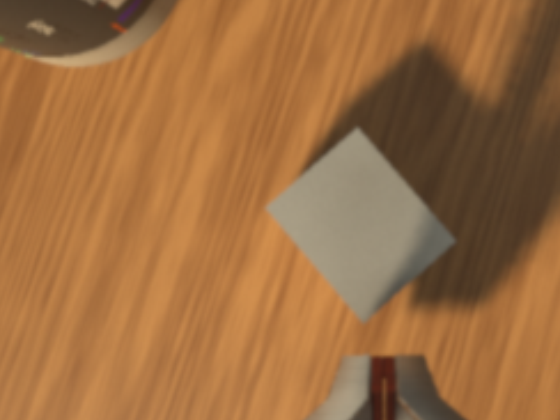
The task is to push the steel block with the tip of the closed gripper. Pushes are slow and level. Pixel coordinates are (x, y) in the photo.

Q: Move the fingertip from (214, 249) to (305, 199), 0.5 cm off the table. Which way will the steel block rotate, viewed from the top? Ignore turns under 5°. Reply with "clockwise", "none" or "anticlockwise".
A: clockwise
